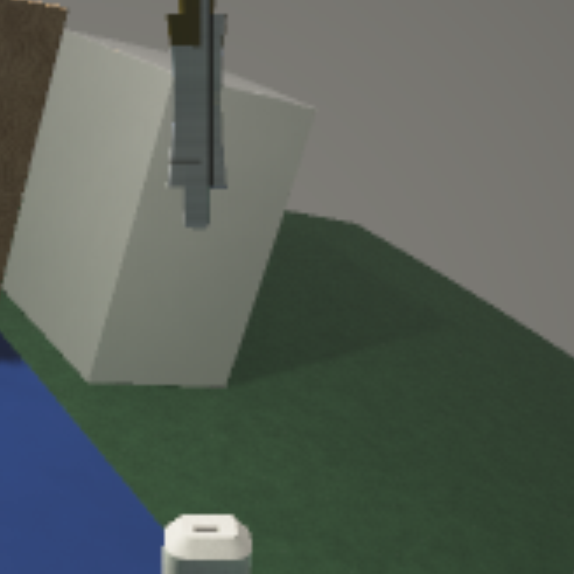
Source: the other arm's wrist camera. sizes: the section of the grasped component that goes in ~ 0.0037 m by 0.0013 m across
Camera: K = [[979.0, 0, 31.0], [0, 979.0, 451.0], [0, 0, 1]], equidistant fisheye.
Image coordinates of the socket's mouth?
[206, 529]

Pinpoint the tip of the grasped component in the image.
[196, 228]

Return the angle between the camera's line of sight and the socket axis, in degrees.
61

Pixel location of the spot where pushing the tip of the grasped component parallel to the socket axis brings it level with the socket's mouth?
[186, 523]

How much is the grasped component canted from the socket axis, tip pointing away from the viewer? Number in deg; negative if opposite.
-11

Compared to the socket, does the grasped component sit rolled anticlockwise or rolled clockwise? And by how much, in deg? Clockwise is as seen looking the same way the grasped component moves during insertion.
Hard to tell from this view: probably between 34° clockwise and 25° anticlockwise. A closer look or another angle would help.

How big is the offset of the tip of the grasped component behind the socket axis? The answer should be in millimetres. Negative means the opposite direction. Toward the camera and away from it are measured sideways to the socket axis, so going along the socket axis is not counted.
+1.5

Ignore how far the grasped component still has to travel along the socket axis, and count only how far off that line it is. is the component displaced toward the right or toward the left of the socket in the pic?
toward the left

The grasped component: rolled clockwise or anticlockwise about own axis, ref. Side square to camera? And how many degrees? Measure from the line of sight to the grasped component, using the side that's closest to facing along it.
Hard to tell from this view: probably between 43° clockwise and 17° anticlockwise. I'd look again from closer, or from another side.

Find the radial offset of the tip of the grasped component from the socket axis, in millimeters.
3.4
